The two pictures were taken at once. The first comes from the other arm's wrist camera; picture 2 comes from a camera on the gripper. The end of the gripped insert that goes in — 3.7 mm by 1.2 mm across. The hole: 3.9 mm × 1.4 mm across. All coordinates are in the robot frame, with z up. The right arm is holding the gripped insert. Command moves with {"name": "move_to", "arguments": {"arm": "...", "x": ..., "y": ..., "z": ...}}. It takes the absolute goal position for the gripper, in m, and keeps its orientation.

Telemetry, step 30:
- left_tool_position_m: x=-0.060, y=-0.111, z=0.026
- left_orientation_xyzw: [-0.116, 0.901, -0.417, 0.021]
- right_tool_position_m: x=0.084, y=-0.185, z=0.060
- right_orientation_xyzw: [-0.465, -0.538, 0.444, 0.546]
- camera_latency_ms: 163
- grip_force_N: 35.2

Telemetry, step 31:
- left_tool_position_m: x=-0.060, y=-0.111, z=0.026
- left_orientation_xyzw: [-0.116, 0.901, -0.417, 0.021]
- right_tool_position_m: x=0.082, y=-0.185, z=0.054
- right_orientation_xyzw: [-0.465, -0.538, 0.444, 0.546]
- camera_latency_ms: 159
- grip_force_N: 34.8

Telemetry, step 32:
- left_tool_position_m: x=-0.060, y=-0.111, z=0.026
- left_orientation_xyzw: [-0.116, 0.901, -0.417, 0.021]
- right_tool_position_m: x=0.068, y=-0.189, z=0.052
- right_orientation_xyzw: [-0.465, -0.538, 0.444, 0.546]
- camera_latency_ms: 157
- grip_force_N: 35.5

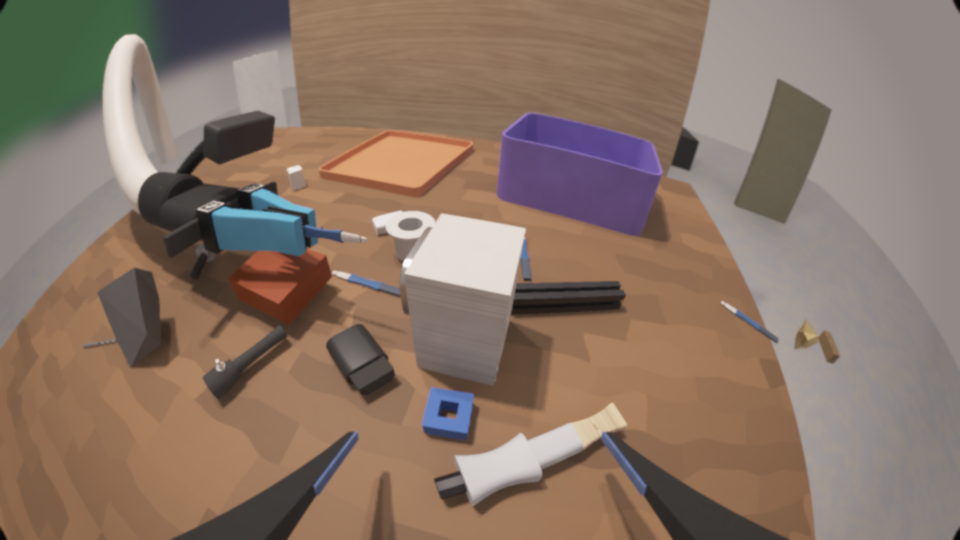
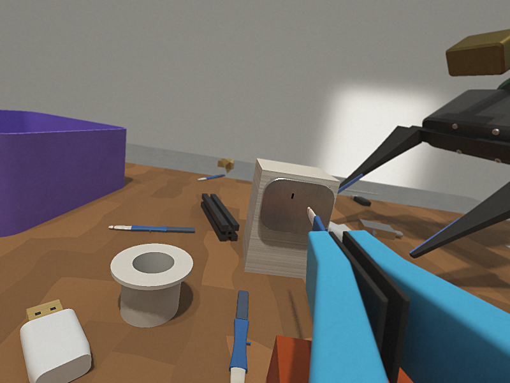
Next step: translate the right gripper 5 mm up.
{"name": "move_to", "arguments": {"arm": "right", "x": 0.068, "y": -0.189, "z": 0.057}}

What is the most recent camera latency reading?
157 ms
